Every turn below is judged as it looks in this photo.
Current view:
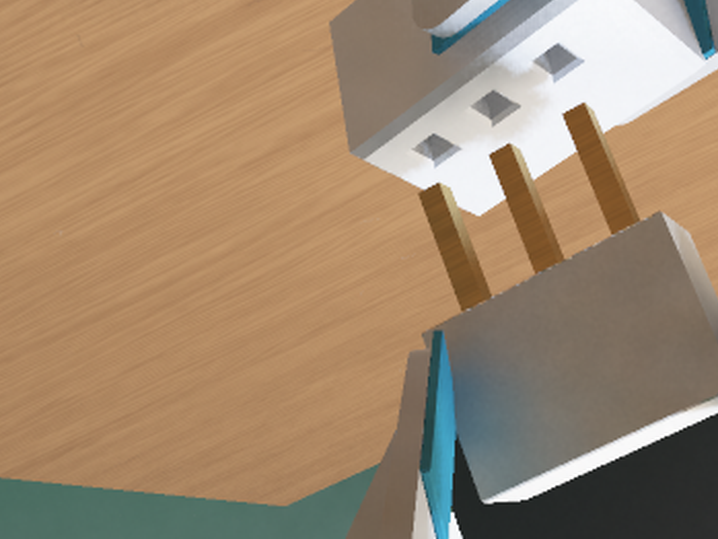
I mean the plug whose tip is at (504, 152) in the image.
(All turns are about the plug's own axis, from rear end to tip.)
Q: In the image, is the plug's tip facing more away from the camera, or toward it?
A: Away
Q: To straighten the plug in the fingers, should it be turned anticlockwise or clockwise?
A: Clockwise
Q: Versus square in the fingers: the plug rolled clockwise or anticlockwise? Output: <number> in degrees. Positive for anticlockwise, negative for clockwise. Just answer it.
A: 21
